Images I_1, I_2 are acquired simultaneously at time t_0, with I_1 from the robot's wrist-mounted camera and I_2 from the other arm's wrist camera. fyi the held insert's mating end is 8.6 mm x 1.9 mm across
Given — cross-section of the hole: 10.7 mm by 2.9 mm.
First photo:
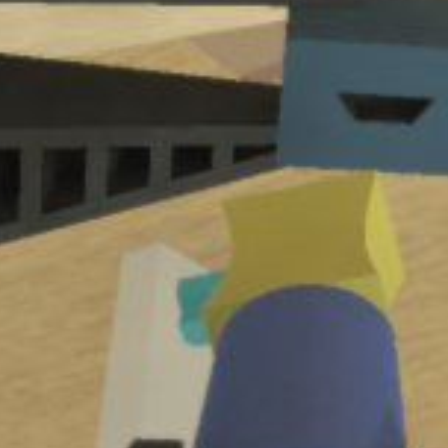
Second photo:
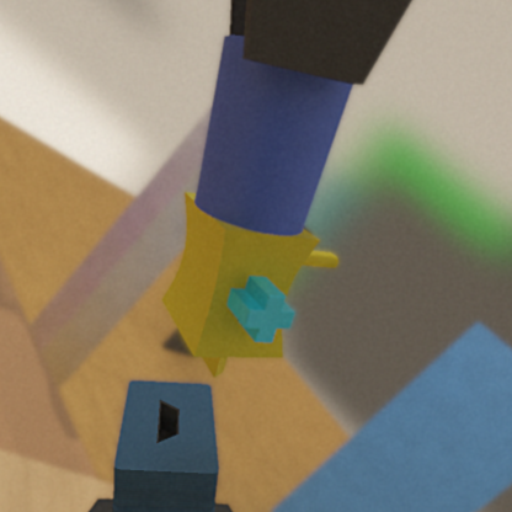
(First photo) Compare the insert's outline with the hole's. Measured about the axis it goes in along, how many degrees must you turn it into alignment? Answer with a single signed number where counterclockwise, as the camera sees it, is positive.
-17.6 degrees

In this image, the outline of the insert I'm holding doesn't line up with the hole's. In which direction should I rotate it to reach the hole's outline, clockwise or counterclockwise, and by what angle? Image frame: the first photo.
Clockwise, 17.6°.

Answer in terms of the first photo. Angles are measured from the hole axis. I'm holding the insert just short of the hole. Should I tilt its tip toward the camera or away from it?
Away from the camera.

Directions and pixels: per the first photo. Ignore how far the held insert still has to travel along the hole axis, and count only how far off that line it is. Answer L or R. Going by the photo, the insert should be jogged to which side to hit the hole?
R

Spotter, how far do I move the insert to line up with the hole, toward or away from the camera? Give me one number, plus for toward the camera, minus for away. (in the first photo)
+4.0 mm

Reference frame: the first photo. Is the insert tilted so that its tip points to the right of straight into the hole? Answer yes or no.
yes

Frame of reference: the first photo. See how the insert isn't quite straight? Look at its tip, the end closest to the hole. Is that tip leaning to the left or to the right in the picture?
Right
